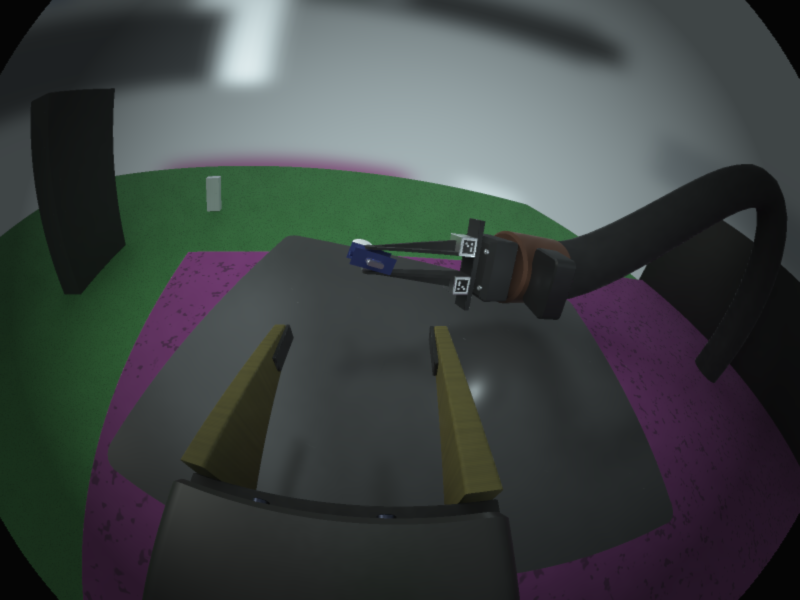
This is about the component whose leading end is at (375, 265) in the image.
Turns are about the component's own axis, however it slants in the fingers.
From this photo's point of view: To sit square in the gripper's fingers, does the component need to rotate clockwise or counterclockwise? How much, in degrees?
counterclockwise, 15 degrees
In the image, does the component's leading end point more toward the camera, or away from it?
toward
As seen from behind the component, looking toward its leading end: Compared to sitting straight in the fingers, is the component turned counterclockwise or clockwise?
counterclockwise
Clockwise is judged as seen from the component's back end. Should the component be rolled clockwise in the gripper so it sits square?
yes
